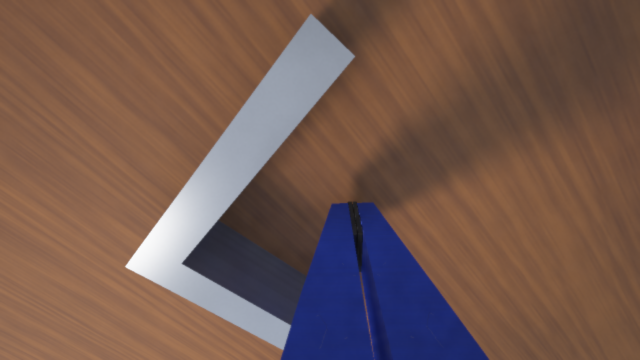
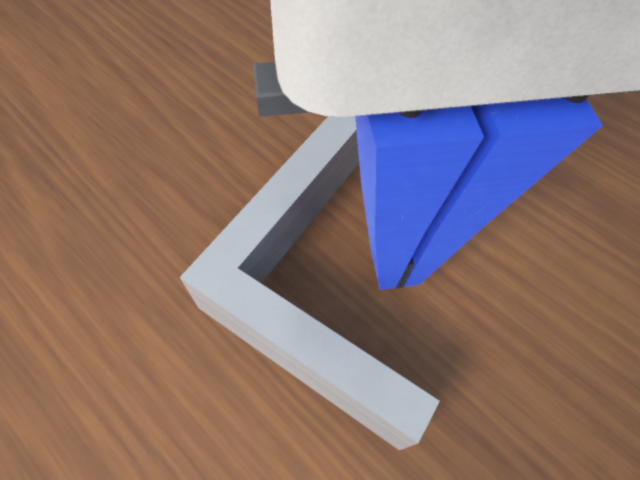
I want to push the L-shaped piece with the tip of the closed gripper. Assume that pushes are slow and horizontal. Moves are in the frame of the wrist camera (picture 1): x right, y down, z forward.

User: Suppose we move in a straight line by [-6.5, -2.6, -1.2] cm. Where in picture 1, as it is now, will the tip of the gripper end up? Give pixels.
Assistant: [177, 153]

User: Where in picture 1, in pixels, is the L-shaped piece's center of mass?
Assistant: [251, 227]

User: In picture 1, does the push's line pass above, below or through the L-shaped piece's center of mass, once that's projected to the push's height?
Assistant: Above it

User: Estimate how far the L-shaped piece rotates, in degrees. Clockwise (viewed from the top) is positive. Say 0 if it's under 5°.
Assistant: -26

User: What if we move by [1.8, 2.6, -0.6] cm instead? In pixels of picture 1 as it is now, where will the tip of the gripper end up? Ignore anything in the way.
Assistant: [400, 288]

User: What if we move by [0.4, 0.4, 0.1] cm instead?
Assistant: [360, 228]
